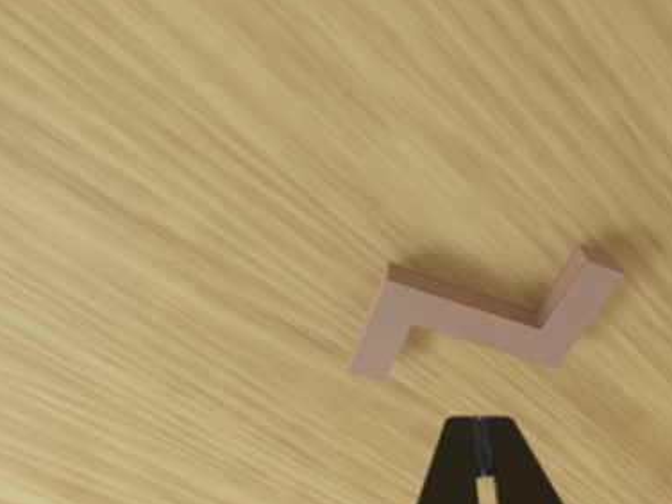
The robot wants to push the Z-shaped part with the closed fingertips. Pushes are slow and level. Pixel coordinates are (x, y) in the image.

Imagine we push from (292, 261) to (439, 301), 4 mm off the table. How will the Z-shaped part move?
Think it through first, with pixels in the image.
In the image, it goes mostly right.
The center of mass is at (475, 317). Projected to the push's height, it's at (474, 313).
The push's line passes through the center of mass.
Pushing right, through the center of mass, slides it with almost no turn.
Answer: It slides along with almost no turn.
